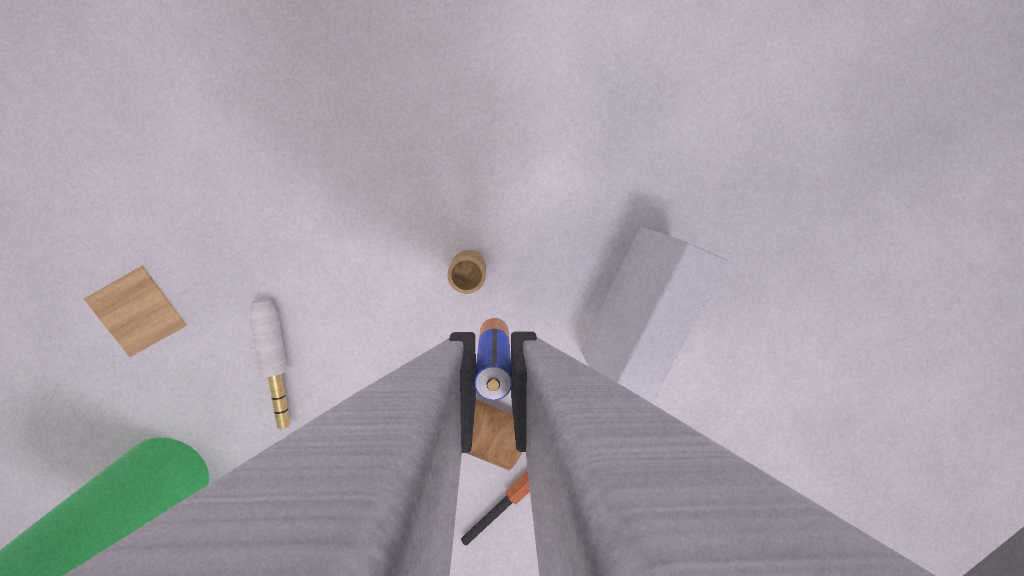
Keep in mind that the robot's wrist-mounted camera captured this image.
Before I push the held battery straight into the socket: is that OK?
Not yet. Shift the held battery 1.20 cm left and 1.22 cm up in the image. Then push it straight in.

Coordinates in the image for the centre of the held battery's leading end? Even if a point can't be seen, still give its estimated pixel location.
(494, 331)

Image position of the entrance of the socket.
(466, 275)

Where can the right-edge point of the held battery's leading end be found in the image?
(508, 331)

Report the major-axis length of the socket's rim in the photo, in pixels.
31 px

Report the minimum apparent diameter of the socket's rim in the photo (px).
29 px

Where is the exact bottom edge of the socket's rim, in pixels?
(466, 290)

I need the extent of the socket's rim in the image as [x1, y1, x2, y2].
[451, 260, 481, 290]

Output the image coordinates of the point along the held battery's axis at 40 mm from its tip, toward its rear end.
(493, 377)

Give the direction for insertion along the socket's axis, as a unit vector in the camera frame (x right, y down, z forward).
[-0.04, -0.23, 0.97]

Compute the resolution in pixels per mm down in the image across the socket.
2.2

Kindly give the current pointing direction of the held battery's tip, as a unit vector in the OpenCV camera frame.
[-0.03, -0.23, 0.97]

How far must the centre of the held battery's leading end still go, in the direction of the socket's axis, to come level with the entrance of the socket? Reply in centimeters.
Can't tell exactly from nearly end-on: roughly 2.80 to 5.00 cm. A side view would help.

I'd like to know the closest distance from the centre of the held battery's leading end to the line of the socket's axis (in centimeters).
1.71 cm
